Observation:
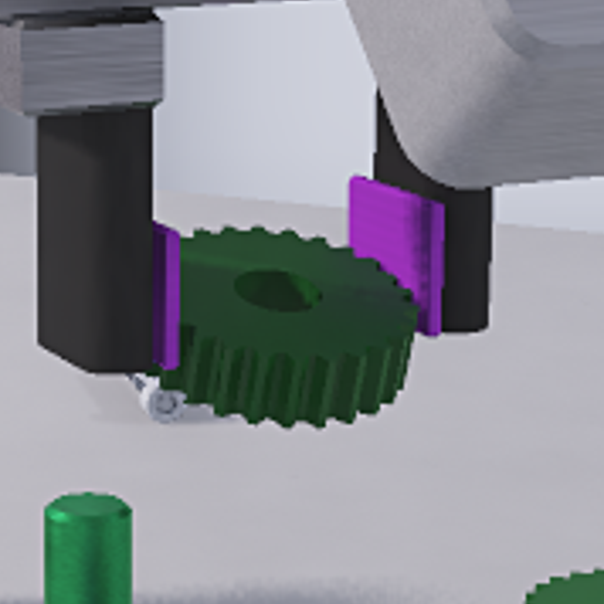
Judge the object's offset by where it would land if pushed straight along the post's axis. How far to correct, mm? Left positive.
24.3 mm

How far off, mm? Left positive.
-24.3 mm

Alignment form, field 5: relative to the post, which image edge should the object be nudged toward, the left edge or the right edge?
Left edge

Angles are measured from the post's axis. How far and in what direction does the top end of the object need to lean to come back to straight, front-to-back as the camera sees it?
14° away from the camera

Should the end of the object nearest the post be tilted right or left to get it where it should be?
right

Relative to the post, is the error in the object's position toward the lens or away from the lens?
Away from the lens

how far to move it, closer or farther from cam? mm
closer, 27.7 mm
